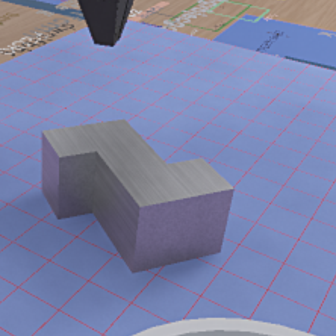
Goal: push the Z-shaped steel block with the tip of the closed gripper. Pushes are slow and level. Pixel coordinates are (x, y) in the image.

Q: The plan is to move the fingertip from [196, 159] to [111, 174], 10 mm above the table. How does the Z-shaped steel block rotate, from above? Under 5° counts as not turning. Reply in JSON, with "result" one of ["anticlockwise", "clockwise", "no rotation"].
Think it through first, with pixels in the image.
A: In the image, it goes mostly left.
The center of mass is at [128, 189]. Projected to the push's height, it's at [126, 203].
The push's line passes above the center of mass.
Pushing left, above the center of mass, turns it counterclockwise.
Answer: {"result": "anticlockwise"}
